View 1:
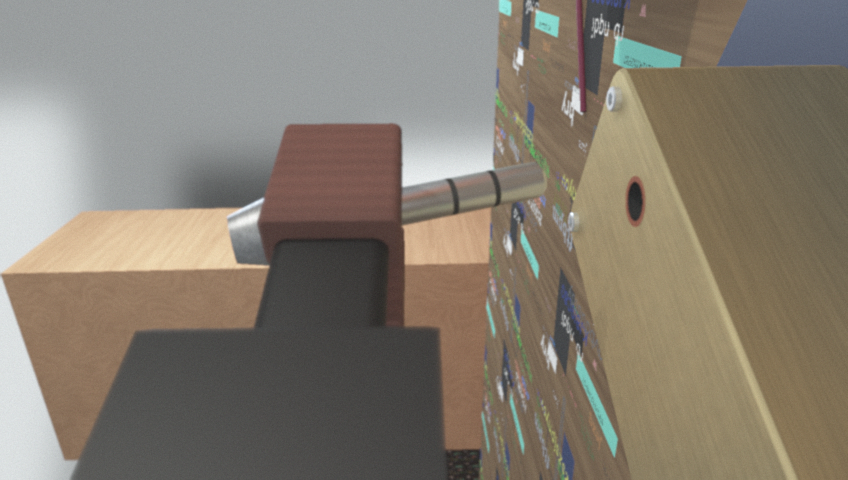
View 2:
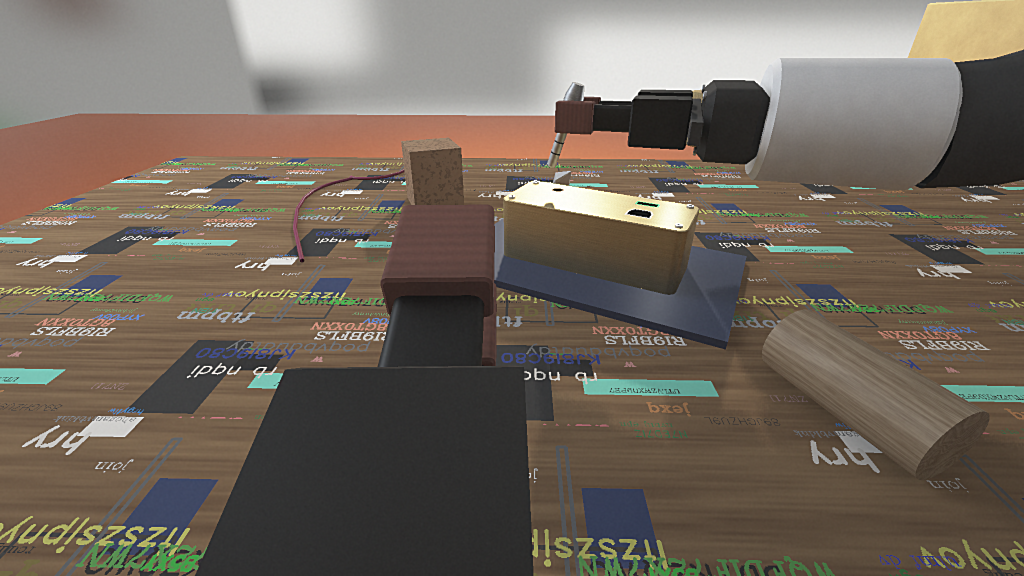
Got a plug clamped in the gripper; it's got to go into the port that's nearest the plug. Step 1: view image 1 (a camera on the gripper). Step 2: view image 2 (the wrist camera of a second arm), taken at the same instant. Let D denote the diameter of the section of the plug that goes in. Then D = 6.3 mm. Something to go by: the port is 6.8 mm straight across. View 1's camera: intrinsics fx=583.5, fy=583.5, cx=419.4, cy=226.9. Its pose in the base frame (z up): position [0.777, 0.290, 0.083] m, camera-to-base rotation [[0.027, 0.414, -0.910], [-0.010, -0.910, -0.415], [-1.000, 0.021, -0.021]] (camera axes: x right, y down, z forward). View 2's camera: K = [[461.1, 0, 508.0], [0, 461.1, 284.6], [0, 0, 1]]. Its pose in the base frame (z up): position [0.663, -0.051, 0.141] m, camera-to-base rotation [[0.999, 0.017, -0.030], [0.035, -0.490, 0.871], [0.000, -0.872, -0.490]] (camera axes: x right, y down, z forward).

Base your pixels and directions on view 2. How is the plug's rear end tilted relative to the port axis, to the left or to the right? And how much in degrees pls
right, 16°

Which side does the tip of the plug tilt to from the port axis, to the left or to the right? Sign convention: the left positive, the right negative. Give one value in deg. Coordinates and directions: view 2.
16

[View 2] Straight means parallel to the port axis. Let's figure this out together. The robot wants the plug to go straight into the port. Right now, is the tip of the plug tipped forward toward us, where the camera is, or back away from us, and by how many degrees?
Back away from us, 3 degrees.

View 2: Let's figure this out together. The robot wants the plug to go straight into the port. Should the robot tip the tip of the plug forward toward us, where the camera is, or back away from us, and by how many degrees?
Forward toward us, 3 degrees.

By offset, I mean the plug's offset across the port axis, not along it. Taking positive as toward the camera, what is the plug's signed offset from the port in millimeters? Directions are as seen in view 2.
-2.2 mm

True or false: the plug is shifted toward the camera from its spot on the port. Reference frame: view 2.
False

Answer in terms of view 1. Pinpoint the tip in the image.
(540, 178)

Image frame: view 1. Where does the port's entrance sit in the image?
(635, 201)

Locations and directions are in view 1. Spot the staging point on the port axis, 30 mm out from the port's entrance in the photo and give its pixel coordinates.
(459, 204)

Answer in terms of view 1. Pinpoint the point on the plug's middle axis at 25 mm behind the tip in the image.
(404, 205)

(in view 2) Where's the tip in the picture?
(551, 166)

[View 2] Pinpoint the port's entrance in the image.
(557, 189)

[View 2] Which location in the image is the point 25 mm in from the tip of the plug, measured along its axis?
(563, 129)

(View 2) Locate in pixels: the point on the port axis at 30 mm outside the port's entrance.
(560, 144)

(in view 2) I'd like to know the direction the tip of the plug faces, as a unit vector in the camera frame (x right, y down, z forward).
[-0.26, 0.80, 0.55]

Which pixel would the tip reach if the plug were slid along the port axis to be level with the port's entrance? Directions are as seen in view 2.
(550, 188)

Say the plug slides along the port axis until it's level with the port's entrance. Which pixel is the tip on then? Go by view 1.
(626, 177)

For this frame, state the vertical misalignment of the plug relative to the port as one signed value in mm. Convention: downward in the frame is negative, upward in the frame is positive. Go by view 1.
+4.2 mm
